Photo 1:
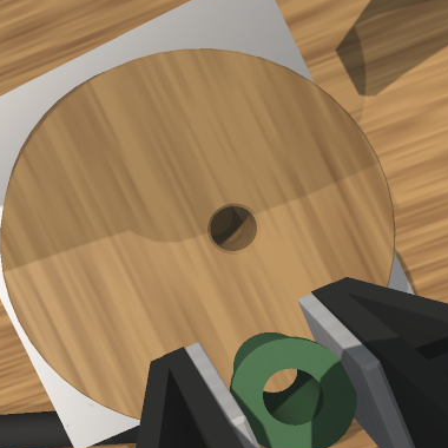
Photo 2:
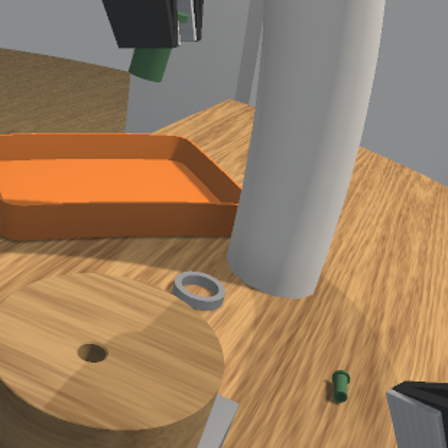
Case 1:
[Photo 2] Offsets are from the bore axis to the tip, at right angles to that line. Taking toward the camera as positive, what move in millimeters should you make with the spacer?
13 mm

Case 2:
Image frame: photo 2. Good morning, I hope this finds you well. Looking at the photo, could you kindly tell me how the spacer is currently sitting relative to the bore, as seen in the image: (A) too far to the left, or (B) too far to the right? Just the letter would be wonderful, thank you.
B

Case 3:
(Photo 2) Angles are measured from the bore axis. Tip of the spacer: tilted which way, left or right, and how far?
10° to the left
